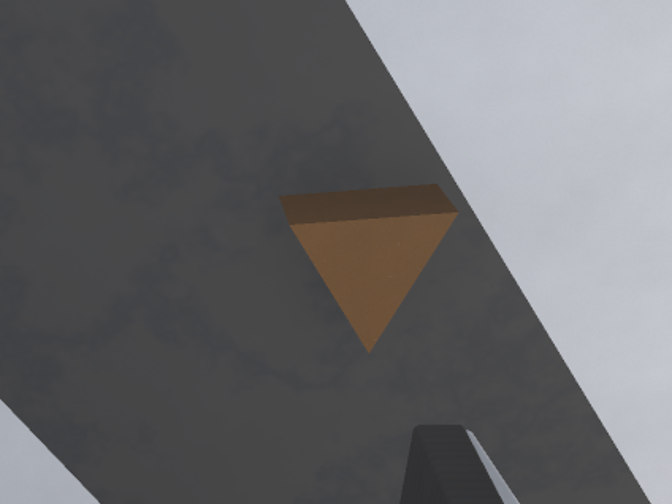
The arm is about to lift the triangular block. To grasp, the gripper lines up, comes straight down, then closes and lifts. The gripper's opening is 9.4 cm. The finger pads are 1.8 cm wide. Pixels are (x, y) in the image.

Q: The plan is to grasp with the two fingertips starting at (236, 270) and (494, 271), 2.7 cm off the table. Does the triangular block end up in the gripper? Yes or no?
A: No
